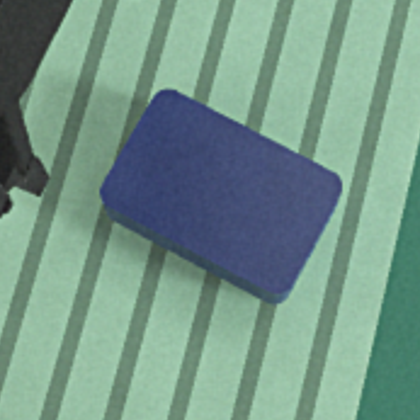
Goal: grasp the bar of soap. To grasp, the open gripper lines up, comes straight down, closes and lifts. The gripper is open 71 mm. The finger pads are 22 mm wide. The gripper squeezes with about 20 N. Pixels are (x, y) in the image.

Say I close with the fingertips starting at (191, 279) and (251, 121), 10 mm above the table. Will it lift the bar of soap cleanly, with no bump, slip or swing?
Yes.
